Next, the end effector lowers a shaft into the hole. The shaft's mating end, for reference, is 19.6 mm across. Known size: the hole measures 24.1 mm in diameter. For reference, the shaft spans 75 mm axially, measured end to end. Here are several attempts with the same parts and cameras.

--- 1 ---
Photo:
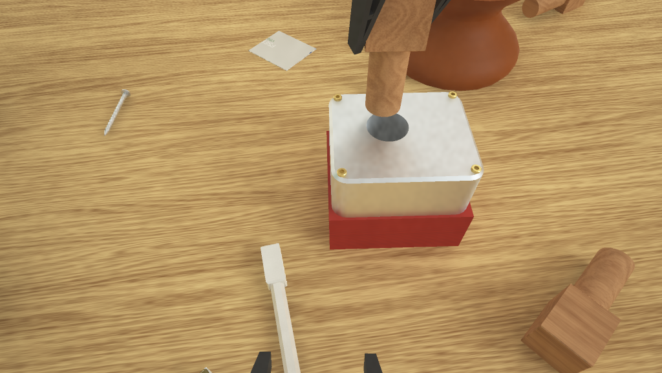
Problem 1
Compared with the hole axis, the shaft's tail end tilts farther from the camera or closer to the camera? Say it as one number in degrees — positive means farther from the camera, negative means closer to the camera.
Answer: 0
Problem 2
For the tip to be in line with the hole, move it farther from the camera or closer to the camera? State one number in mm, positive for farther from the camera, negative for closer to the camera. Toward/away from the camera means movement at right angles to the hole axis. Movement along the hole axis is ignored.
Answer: -5.2
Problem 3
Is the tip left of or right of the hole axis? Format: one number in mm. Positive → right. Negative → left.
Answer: -4.2
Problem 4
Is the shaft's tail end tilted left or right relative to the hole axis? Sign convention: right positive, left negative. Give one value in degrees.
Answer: 0
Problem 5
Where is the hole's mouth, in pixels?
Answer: (387, 126)

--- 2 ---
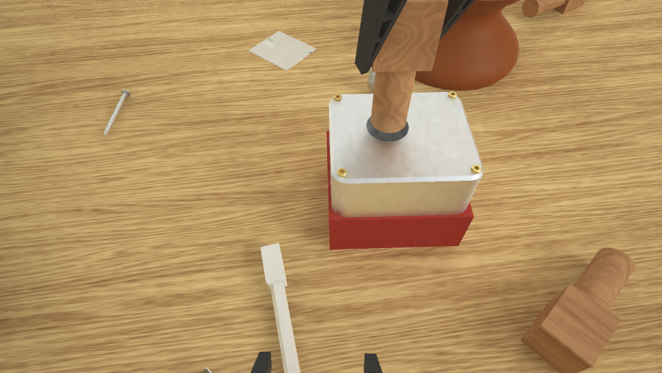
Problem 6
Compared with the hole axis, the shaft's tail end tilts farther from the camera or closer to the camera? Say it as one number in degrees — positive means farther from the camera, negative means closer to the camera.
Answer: 0
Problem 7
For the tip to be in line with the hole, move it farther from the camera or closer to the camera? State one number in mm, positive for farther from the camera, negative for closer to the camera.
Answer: 0.0
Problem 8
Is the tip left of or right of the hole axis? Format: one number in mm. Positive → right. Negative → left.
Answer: 0.0
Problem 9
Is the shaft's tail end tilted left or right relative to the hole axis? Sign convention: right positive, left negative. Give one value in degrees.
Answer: 0
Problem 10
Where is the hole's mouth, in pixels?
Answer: (387, 126)

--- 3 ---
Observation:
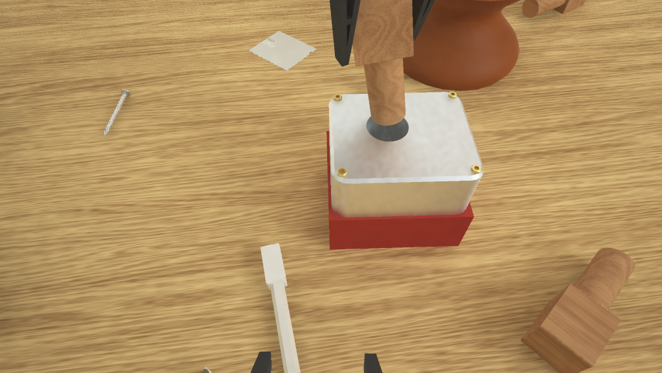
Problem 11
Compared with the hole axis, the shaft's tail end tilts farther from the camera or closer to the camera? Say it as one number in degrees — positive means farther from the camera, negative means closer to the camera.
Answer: 1
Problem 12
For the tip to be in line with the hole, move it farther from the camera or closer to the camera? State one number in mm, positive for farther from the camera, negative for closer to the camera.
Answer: -5.8
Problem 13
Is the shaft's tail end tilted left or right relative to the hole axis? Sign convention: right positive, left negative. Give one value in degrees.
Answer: -11
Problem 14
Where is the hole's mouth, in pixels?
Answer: (387, 126)

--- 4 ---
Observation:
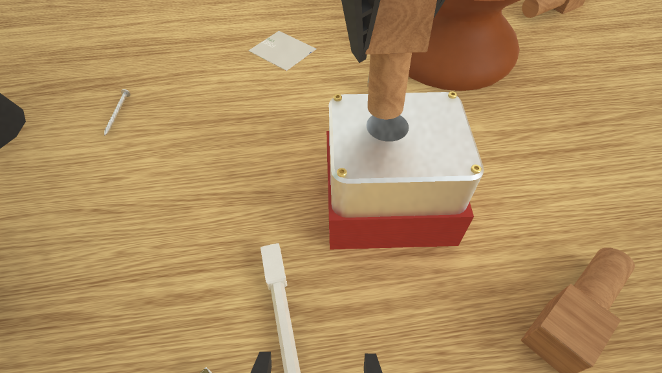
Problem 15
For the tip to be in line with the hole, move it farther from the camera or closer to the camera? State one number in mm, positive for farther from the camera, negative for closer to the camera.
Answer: -1.8
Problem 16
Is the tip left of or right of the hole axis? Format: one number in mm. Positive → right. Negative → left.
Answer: -2.7
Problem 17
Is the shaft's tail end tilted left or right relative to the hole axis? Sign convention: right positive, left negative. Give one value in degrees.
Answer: -1
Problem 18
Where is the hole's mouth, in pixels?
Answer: (387, 126)

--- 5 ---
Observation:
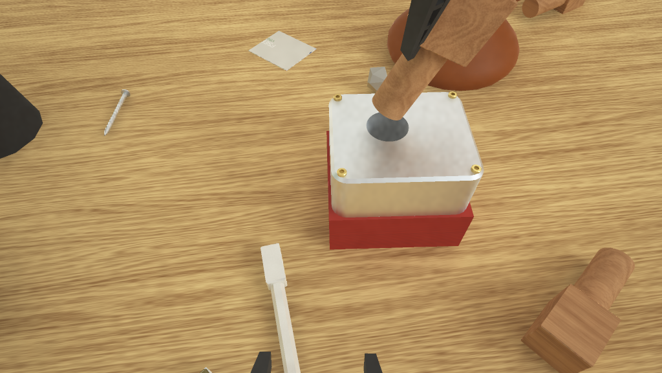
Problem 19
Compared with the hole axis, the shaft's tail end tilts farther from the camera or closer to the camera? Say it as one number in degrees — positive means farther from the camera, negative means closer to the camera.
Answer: 10
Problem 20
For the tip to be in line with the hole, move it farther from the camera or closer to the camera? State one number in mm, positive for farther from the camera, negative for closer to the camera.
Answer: -1.7
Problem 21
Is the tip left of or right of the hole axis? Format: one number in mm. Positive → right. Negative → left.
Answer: -1.4
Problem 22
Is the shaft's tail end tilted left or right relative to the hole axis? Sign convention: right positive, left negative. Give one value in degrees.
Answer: 25
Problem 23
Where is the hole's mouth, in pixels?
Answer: (387, 126)

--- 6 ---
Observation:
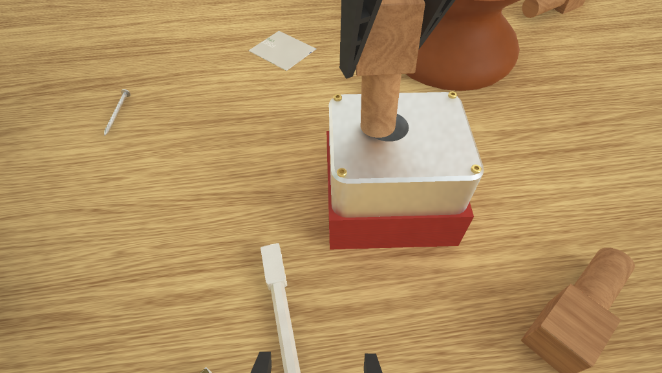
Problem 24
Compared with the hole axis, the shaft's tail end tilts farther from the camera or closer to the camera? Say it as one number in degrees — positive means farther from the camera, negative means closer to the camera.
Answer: 3
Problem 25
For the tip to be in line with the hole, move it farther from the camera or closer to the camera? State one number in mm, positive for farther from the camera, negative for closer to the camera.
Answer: 1.4
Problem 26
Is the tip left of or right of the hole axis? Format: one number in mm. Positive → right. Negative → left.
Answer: -5.4
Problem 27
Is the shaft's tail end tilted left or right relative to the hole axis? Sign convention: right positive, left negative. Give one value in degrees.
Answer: -2
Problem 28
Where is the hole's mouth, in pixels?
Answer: (387, 126)
